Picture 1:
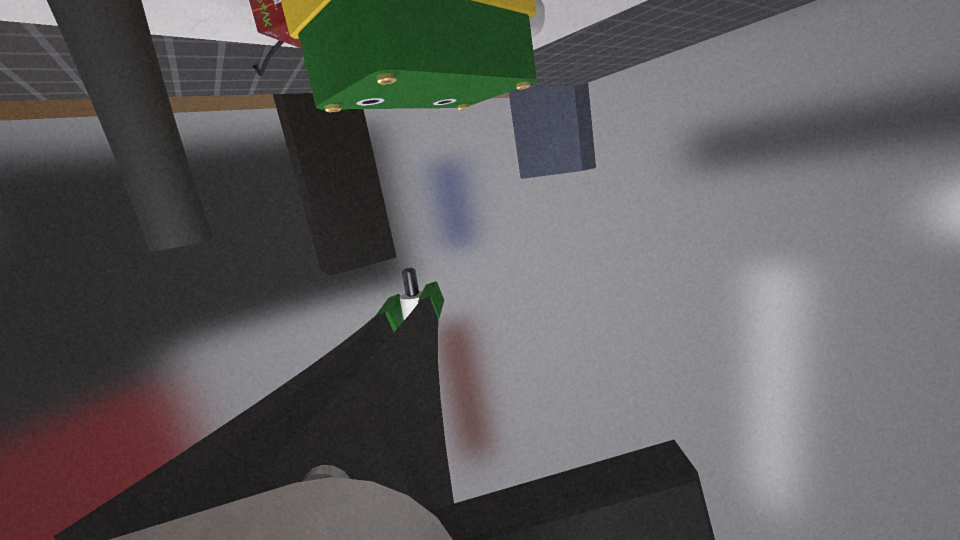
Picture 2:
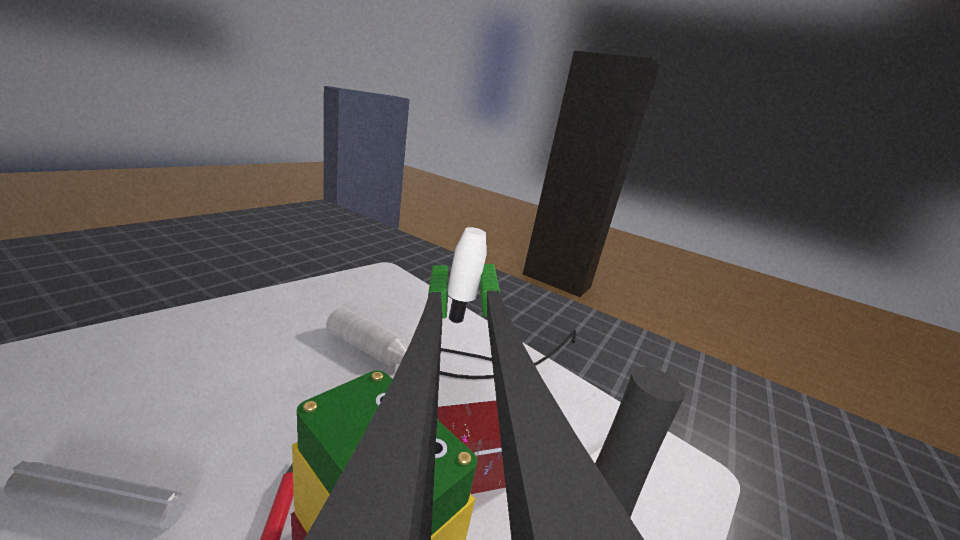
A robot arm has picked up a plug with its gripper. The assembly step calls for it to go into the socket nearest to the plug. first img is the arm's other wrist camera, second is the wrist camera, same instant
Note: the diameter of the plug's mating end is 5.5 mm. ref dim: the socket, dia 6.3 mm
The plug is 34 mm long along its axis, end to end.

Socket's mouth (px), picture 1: [370, 101]
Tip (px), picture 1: [408, 268]
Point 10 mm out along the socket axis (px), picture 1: [376, 131]
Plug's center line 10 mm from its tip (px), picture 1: [412, 292]
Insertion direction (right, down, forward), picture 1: [-0.17, -0.96, -0.24]
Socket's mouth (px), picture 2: [435, 447]
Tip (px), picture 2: [455, 320]
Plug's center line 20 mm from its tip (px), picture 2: [466, 270]
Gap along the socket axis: 63 mm
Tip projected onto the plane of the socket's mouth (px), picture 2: [435, 446]
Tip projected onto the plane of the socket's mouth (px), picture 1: [371, 102]
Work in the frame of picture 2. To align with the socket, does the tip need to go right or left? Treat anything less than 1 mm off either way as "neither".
neither
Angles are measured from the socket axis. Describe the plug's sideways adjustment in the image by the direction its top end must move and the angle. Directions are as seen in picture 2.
Left, 2.9°
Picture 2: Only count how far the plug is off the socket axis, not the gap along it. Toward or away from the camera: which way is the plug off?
Away from the camera
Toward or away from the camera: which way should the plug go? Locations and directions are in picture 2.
Toward the camera
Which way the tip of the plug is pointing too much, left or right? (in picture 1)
It points too much to the right.
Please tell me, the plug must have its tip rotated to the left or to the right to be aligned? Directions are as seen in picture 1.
To the left.
